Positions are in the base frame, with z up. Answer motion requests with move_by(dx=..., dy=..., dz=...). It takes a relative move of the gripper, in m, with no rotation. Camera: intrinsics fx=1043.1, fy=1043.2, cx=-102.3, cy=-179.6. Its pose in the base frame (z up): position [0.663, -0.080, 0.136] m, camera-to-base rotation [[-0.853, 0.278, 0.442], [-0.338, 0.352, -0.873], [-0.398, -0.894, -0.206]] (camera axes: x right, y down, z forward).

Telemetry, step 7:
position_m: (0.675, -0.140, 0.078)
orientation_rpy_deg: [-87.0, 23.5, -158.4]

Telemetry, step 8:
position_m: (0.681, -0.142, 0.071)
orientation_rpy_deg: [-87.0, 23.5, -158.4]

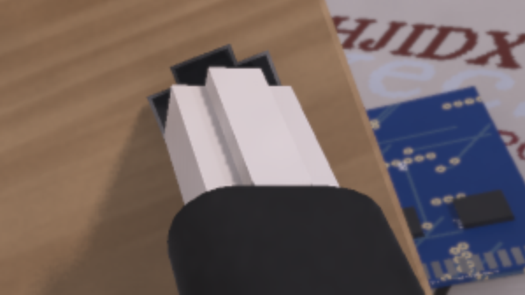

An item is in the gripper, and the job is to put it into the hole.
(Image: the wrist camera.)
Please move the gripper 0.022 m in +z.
move_by(dx=0.000, dy=0.000, dz=0.022)

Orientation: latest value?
[-87.0, 23.5, -158.4]

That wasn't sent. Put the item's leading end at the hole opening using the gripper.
move_by(dx=0.001, dy=-0.003, dz=-0.001)

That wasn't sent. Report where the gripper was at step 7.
(0.675, -0.140, 0.078)
